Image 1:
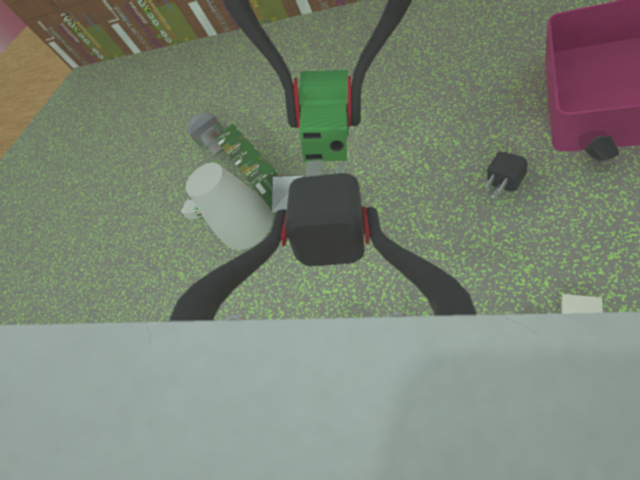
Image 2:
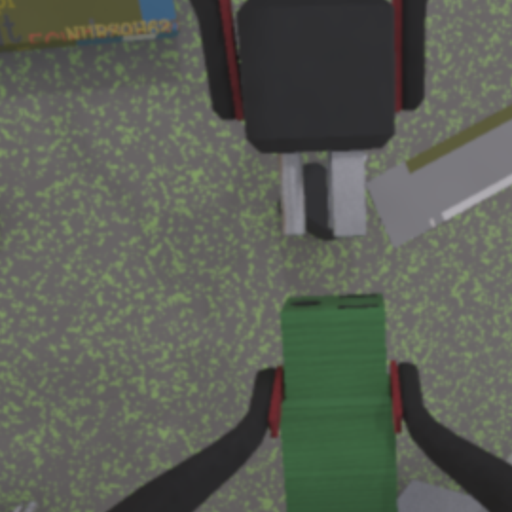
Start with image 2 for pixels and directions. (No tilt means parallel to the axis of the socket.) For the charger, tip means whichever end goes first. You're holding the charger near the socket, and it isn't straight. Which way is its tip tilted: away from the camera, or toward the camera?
away
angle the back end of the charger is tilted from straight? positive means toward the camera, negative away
+3°
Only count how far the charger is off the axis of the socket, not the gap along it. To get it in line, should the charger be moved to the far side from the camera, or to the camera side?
To the camera side, 2.6 mm.
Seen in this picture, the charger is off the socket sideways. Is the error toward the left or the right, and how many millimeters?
Toward the left, 1.6 mm
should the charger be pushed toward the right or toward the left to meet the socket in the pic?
toward the right
